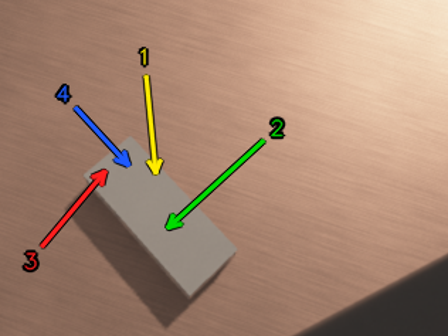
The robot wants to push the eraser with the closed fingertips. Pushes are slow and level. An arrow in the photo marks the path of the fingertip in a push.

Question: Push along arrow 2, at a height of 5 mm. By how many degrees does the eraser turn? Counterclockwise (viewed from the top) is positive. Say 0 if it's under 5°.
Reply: -28
